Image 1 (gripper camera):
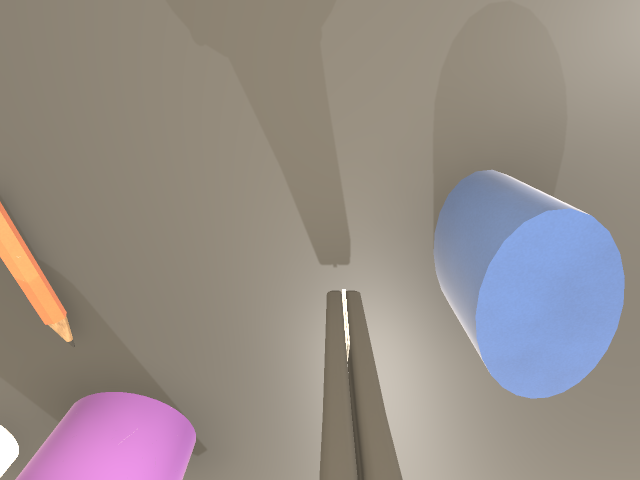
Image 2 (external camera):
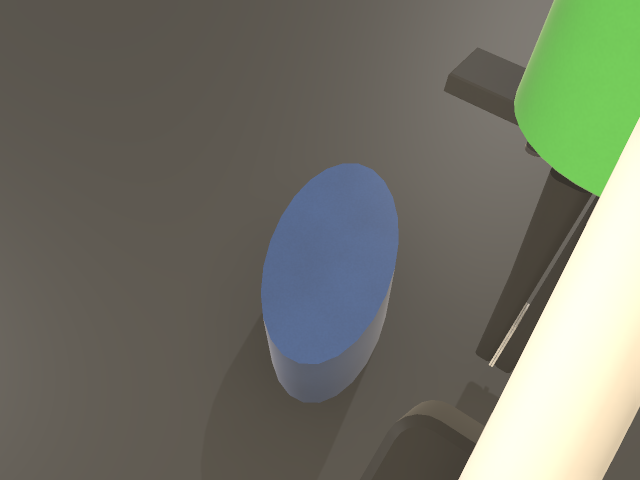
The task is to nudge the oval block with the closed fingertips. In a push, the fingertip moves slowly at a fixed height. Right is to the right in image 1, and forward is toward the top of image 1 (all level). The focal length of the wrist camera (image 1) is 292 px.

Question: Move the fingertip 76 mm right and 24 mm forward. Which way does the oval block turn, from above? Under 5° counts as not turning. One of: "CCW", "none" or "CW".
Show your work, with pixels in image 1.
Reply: The push goes from (342, 298) to (534, 251).
In image 1, it goes mostly right.
The center of mass is at (512, 285). Projected to the push's height, it's at (501, 274).
The push's line passes above the center of mass.
Pushing right, above the center of mass, turns it clockwise.
Answer: CW

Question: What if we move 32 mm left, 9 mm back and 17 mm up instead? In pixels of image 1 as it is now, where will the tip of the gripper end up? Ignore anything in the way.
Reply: (264, 342)
